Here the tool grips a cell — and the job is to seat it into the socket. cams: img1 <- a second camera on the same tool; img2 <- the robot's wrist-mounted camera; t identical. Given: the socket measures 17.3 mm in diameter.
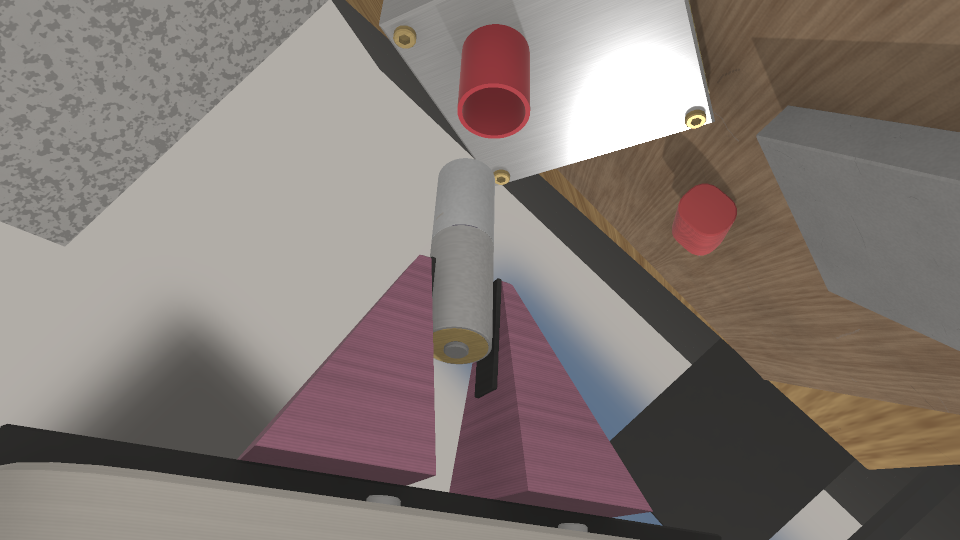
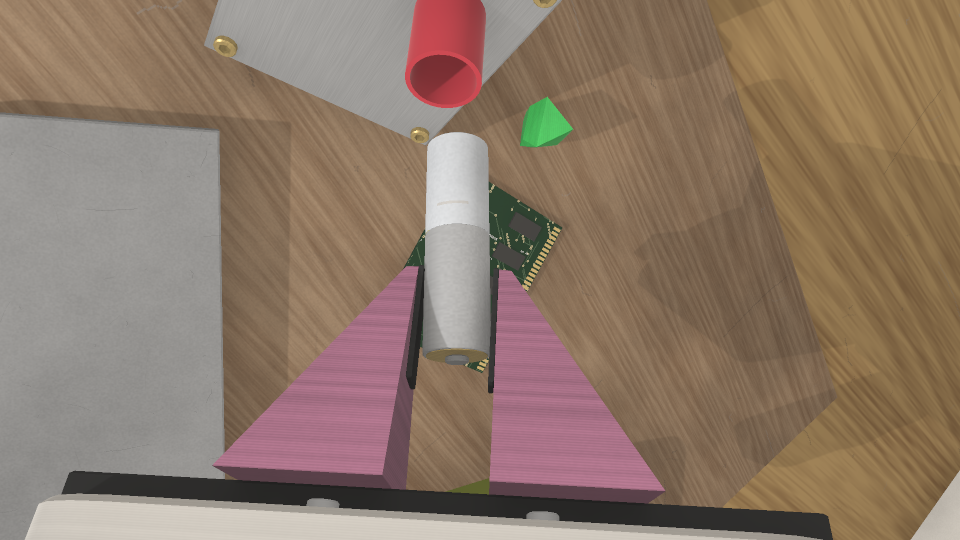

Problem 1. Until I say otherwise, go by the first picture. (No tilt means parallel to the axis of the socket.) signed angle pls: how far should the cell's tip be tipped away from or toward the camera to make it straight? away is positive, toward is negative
-8°
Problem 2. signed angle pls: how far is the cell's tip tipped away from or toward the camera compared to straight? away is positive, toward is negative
+8°
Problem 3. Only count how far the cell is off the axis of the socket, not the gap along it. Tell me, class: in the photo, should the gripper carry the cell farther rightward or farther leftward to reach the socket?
It should carry it farther rightward.
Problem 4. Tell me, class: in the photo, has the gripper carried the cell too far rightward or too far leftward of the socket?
It has carried it too far leftward.
